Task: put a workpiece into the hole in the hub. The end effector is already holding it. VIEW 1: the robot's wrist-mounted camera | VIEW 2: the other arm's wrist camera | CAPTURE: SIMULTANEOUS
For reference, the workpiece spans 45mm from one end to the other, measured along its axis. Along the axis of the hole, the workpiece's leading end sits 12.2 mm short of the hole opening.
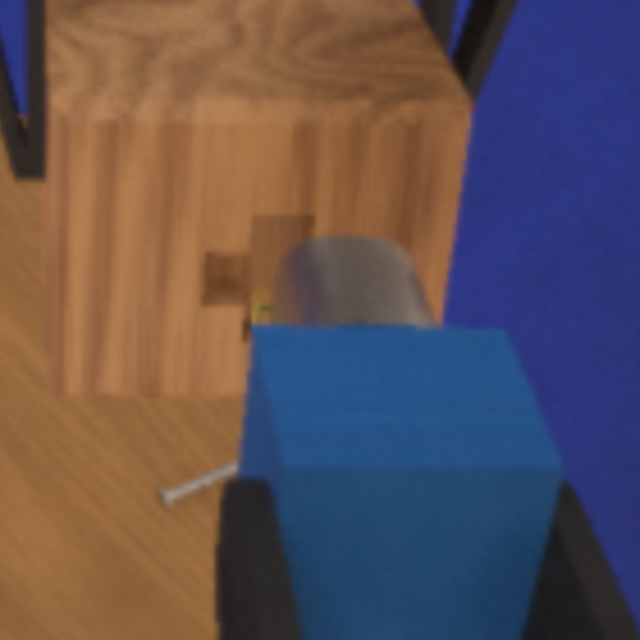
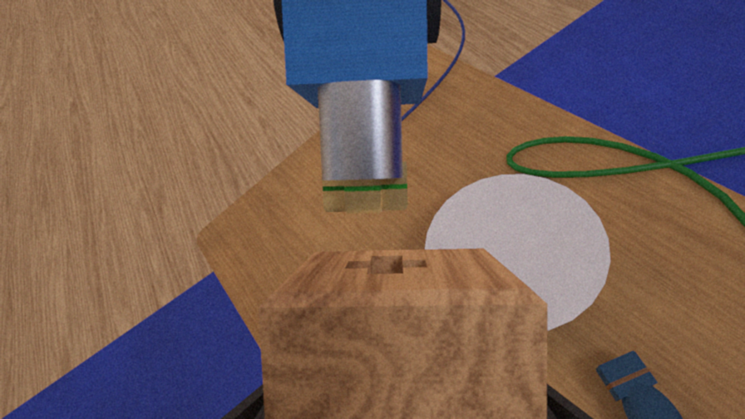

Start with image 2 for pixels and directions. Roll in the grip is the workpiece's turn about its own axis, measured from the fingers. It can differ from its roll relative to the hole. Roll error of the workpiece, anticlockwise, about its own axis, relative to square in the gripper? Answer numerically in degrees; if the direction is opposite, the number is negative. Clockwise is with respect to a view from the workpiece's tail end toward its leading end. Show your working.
Across its leading end, its midline runs from (328, 210) to (405, 208)
Square in the fingers, that would run from (328, 210) to (405, 208)
So it's rolled about 0°
Final answer: 0

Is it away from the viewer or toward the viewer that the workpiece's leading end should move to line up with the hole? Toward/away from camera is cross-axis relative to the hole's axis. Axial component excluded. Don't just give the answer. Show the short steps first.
Image 2: leading end at (366, 209), hole at (386, 264)
Image 1: leading end at (327, 313), hole at (277, 280)
Let g be the gap along the axis, d the offset away from image 2's camera, and s the offset to the right in image 2
s ≈ -3.7 mm
In image 2 it looks 11.3 mm out along the axis: 0.98 g + 0.22 d = 11.3
In image 1 it looks 4.9 mm out along the axis: 0.53 g + 0.82 d - 0.21 s = 4.9
Solving: g = 12.2 mm, d = -2.8 mm
Final answer: Away

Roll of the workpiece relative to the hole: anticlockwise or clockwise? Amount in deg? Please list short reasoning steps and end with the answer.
Across its leading end, its midline runs from (328, 210) to (405, 208)
Matched to the hole, that would run from (328, 210) to (405, 208)
So it's rolled about 0°
Final answer: 0°

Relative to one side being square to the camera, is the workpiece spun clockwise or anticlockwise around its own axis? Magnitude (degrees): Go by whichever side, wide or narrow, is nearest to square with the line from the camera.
5° clockwise
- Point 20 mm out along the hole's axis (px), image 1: (302, 376)
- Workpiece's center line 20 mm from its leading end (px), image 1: (358, 420)
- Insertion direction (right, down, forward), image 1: [0.00, -0.61, 0.79]
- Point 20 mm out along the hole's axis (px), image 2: (383, 171)
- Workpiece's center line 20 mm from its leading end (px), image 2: (363, 111)
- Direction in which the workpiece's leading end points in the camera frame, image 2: [0.03, 0.99, 0.10]
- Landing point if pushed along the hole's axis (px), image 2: (368, 267)
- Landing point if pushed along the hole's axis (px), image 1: (310, 257)

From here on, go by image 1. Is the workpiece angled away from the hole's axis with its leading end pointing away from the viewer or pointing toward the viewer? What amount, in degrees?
0°
